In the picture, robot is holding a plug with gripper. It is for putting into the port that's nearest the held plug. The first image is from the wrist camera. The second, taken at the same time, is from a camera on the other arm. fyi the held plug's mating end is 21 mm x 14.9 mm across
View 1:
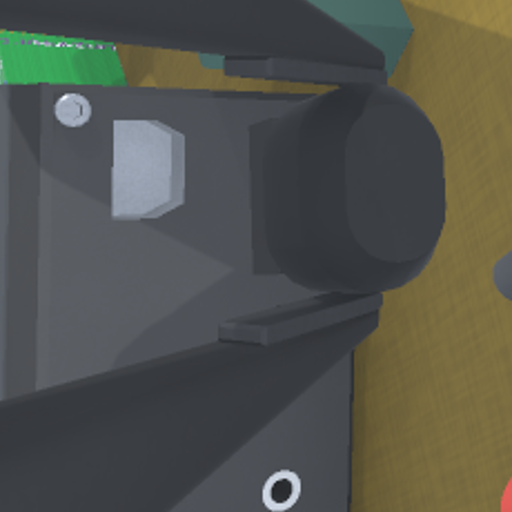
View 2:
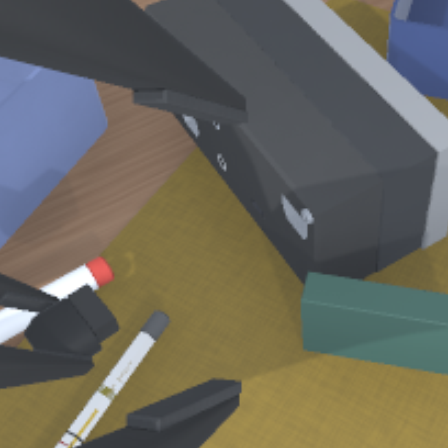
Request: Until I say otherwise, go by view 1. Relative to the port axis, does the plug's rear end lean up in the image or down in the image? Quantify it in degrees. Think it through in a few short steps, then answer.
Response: Leading end at [300, 198]
20 mm back along its center line: [360, 188]
If it were straight, that would be at [363, 209]
The difference has a component of 20.1 px up in the image
At about 7.75 px/mm, that's 20.1 / 7.75 = 2.6 mm
Its rear end leans asin(2.6 / 20) = 7° that way, so its leading end points down in the image
So: Up, 7°

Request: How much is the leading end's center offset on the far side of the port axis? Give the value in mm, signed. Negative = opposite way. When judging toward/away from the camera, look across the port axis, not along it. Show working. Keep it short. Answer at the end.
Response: View 1: leading end at [300, 198], port at [149, 169]
View 2: leading end at [105, 309], port at [294, 219]
Let g be the gap along the axis, d the offset away from view 1's camera, and s the offset downward in view 1
s ≈ 0.9 mm
In view 1 it looks 20.9 mm out along the axis: 0.28 g + 0.96 d - 0.01 s = 20.9
In view 2 it looks 84.9 mm out along the axis: 0.95 g + 0.27 d + 0.12 s = 84.9
Solving: g = 90.6 mm, d = -4.6 mm
So: -4.6
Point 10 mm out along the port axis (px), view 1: [163, 171]
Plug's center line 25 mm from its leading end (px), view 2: [48, 345]
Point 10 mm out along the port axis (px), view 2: [276, 228]
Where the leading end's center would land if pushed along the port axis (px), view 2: [294, 212]
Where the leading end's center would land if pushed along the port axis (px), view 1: [127, 170]
